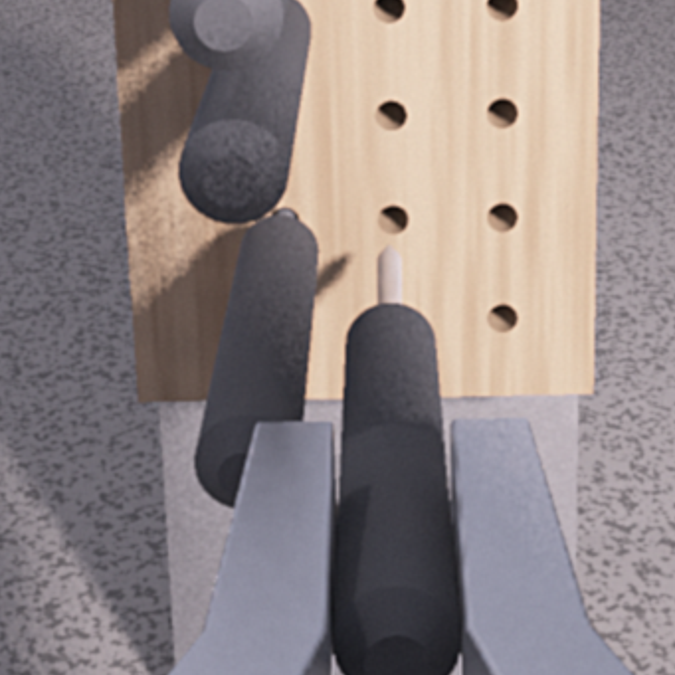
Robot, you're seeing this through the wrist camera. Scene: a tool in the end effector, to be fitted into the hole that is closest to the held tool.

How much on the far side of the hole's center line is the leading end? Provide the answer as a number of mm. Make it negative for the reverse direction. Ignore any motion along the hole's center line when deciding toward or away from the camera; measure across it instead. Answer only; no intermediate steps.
-0.3
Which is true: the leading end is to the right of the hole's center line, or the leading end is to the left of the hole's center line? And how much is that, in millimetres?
left, 0.6 mm
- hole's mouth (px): (393, 219)
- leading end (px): (388, 246)
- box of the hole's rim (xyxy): [377, 205, 409, 234]
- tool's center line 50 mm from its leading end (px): (394, 517)
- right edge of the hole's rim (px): (409, 219)
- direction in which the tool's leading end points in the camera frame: [0.00, -0.25, 0.97]
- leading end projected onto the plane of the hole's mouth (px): (388, 217)
